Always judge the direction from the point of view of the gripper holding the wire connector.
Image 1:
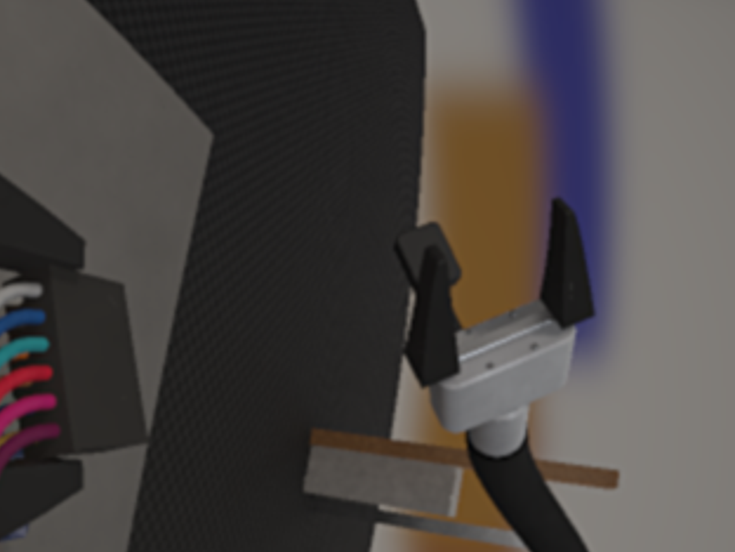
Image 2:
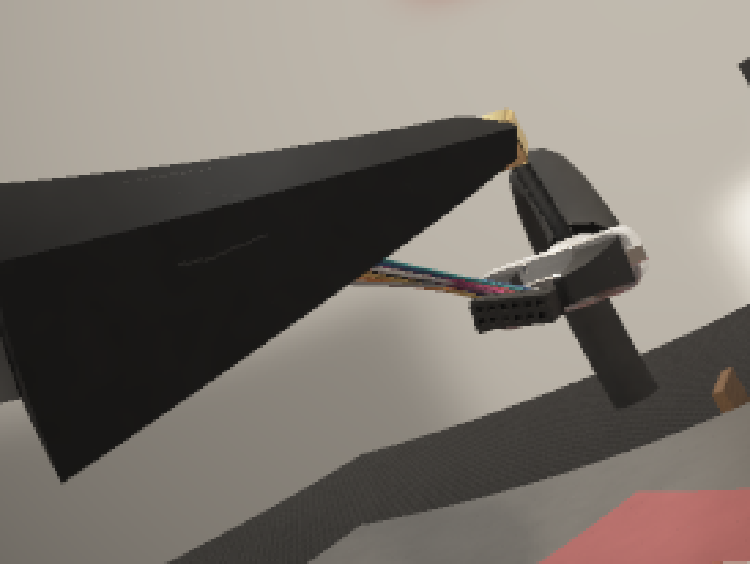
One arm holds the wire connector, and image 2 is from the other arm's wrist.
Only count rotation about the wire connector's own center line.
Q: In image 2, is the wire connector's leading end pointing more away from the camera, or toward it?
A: Toward
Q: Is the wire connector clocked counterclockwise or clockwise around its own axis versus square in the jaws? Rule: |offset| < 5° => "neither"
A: Counterclockwise
